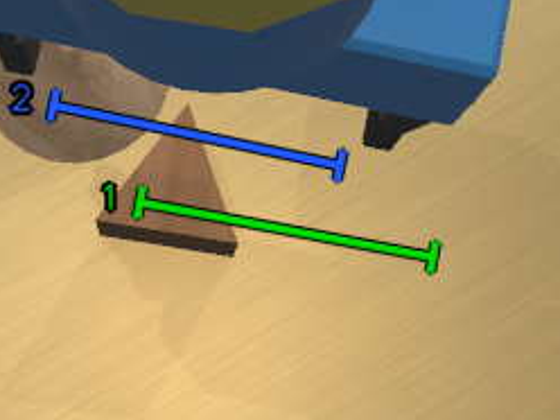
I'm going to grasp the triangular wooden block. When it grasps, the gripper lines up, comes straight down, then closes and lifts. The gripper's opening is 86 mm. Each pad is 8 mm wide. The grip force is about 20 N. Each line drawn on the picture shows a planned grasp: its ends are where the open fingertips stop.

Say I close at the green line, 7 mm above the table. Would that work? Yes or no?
No
